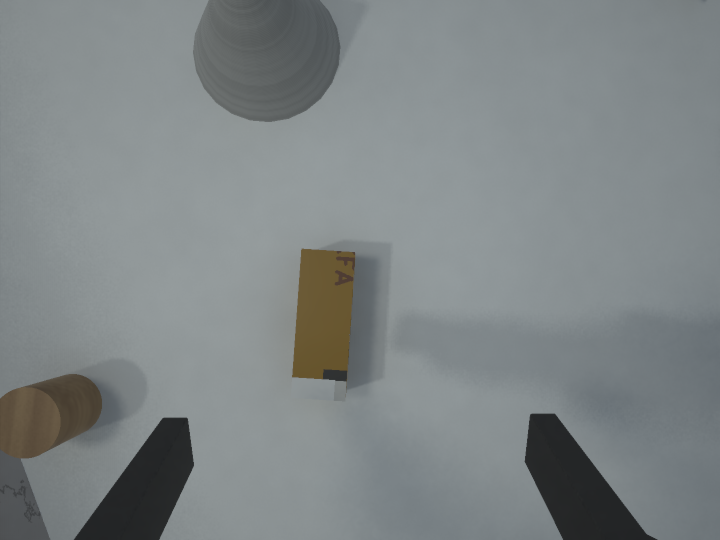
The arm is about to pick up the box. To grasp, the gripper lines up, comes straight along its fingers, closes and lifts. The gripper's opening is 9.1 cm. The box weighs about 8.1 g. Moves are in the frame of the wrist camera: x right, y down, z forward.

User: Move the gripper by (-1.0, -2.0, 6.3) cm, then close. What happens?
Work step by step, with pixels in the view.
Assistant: Open fingertips: (222, 336) and (448, 334)
Their height above the table: 3.0 cm
Way in: clear.
Between the pads: nothing. They close 0.4 cm short of it.
Answer: The fingers miss it, and close on air.
